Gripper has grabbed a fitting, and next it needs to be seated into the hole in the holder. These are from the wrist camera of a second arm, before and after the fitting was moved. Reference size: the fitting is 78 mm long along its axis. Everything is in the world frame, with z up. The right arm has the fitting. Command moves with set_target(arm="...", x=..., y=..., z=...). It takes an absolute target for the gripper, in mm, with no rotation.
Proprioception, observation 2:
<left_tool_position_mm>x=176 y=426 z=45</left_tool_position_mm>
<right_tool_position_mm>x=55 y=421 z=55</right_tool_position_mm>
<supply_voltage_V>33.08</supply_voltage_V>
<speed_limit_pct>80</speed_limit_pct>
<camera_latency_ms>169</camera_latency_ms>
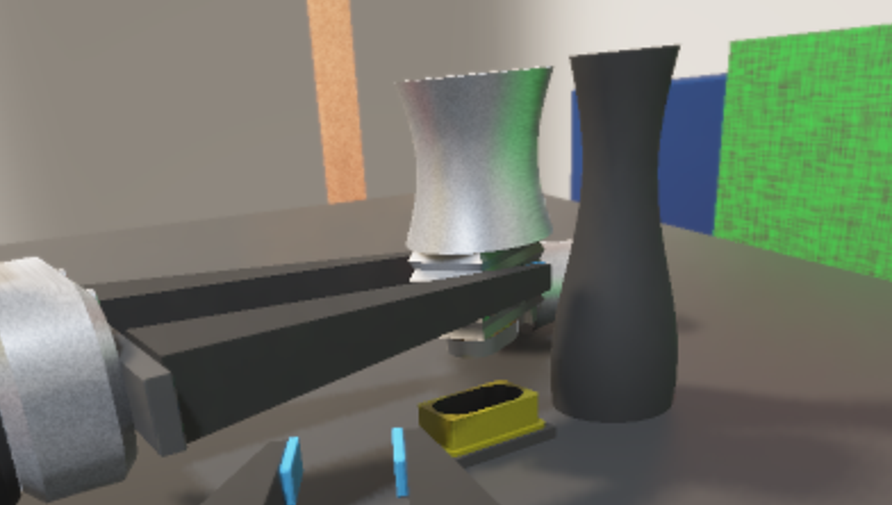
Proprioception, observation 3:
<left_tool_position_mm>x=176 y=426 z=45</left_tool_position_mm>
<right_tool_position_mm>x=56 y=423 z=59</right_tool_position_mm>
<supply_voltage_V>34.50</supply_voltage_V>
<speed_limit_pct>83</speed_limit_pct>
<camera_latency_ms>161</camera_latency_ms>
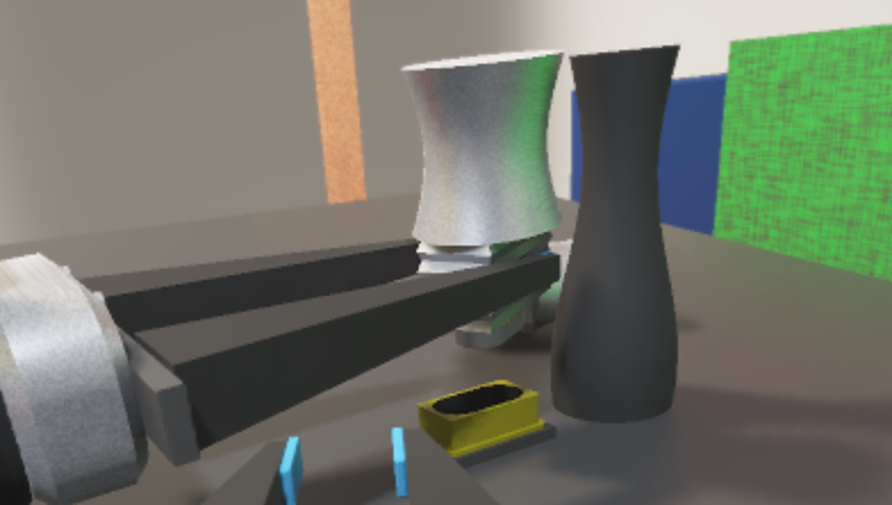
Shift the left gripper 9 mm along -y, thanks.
set_target(arm="left", x=176, y=417, z=45)
